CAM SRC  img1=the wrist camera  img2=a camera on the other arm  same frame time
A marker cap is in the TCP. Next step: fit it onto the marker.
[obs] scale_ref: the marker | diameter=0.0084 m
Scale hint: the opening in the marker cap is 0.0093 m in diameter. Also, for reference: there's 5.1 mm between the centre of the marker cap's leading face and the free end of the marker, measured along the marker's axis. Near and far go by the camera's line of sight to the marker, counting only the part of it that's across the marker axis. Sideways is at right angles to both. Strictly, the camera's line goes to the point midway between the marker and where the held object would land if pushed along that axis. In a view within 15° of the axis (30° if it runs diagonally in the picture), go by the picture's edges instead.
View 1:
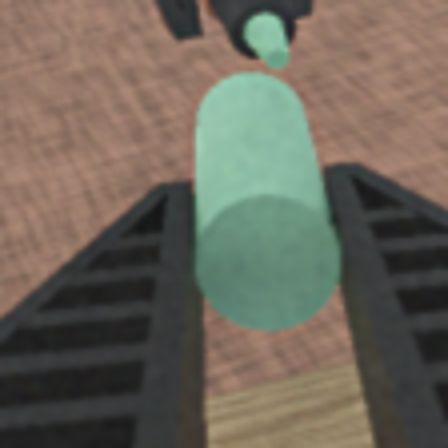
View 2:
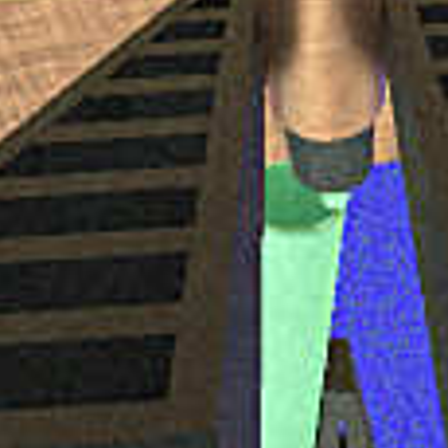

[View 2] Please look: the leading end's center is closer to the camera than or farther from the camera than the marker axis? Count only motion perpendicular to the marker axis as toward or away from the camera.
Farther
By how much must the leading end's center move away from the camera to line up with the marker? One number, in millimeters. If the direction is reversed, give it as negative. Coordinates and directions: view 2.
-3.9
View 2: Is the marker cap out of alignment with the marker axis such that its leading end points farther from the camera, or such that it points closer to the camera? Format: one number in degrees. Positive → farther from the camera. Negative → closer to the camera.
18
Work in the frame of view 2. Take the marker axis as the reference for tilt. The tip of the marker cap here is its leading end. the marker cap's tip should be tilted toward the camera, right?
yes
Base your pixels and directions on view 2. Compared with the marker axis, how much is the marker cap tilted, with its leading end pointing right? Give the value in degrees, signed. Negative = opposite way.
10
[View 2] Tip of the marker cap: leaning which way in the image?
Right
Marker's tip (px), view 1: (277, 59)
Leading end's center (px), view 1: (251, 124)
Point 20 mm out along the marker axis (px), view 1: (333, 174)
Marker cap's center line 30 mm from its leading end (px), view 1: (265, 239)
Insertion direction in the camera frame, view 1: [-0.19, -0.45, 0.87]
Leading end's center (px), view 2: (289, 195)
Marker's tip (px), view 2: (334, 196)
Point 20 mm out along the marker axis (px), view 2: (343, 311)
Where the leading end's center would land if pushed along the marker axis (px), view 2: (286, 164)
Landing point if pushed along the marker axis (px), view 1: (239, 96)
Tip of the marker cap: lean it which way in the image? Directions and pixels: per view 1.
Left
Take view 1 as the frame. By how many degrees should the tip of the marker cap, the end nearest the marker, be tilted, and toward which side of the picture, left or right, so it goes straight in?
4° to the left
